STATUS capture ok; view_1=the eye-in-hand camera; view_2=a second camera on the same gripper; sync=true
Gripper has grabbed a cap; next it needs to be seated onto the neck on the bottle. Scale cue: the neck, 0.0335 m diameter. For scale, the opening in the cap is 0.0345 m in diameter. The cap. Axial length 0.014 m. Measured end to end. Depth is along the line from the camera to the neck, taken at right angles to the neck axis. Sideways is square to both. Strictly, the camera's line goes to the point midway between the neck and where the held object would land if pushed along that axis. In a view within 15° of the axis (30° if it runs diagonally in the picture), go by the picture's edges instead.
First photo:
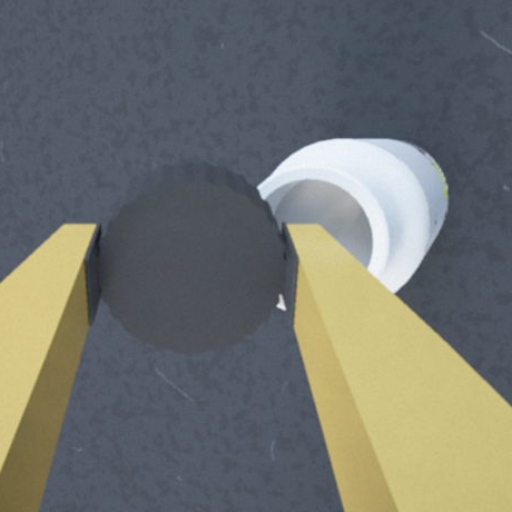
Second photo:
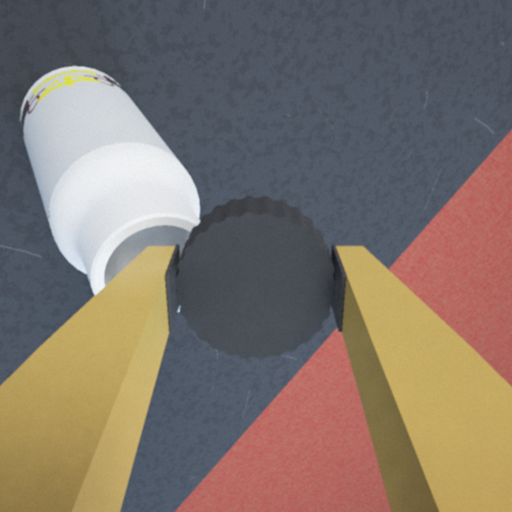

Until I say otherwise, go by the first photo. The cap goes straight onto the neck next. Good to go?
No. Swing the cap's tail end 23 degrees up in the image and 16 degrees away from the camera, pivoting on its leading end. Move the cap 9.3 mm down in the image and 21.6 mm toward the camera. Then guide it straight on.
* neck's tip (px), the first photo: (308, 242)
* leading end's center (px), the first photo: (191, 246)
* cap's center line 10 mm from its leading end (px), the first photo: (191, 264)
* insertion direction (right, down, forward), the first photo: [0.41, -0.18, 0.89]
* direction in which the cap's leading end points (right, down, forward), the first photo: [0.00, -0.42, 0.91]
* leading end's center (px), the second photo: (255, 267)
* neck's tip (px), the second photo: (157, 271)
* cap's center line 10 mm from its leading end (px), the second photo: (255, 283)
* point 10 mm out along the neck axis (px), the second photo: (168, 293)
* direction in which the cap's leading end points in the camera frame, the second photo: [0.00, -0.42, 0.91]
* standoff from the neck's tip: 10.1 mm
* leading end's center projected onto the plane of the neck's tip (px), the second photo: (240, 247)
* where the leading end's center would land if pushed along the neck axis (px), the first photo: (209, 239)
